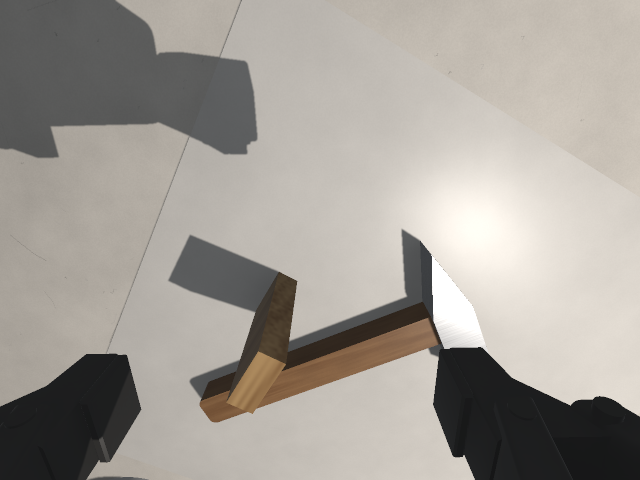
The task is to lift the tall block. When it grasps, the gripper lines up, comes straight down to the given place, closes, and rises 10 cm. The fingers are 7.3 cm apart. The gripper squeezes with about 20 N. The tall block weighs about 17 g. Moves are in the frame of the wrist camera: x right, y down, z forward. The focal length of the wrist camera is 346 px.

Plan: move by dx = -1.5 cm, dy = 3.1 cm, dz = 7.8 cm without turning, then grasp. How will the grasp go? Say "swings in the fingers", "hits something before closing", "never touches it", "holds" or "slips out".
holds

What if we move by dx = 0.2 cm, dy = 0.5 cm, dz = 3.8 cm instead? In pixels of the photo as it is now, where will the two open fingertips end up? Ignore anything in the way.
(197, 353) and (405, 349)

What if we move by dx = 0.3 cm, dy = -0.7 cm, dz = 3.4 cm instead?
(197, 320) and (411, 316)

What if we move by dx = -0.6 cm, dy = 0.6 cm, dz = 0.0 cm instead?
(110, 405) and (410, 400)

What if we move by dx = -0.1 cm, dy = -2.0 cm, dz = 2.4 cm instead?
(172, 287) and (406, 283)

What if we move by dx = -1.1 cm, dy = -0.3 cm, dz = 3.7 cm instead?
(159, 331) and (367, 327)

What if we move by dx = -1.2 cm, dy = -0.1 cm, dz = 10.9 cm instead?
(218, 300) and (348, 297)
